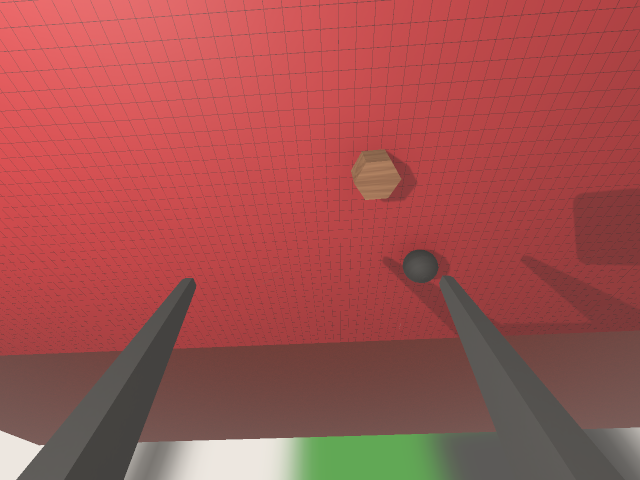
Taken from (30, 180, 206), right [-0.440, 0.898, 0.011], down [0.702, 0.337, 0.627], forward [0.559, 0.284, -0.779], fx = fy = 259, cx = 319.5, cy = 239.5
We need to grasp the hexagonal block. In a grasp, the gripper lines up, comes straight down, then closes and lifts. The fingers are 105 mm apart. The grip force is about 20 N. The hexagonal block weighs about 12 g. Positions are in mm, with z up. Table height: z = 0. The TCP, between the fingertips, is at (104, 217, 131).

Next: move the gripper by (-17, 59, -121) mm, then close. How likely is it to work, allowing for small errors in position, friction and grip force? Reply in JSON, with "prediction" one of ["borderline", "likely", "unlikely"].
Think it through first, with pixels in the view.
Open fingertips: (327, 178) and (455, 177)
Their height above the table: 10 mm
Way in: clear.
The fingers overlap it by 13 mm from their tips.
Width at the pads: 34 mm
Once gripped, the pads press on it about 10° from head-on.
Weight: about 12 g
Center of mass: (374, 174), 4 mm horizontally from the middle of where it's gripped
The pads can hold that.
Answer: {"prediction": "likely"}
